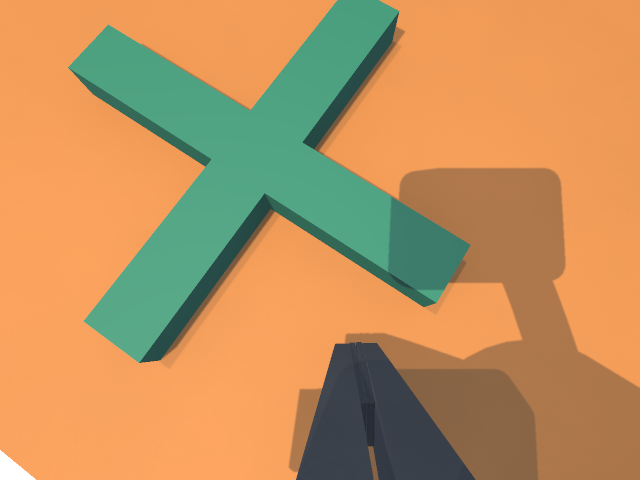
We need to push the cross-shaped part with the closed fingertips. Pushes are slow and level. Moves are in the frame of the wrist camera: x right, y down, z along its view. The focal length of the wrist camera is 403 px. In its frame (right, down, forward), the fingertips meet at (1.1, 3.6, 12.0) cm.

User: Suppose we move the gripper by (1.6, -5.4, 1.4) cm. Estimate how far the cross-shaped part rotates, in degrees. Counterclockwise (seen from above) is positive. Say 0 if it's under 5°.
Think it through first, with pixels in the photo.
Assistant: The push goes from (355, 360) to (401, 184).
In the photo, it goes mostly up.
The center of mass is at (260, 161).
The push's line passes right of the center of mass.
Pushing up, right of the center of mass, turns it counterclockwise.
Answer: 24
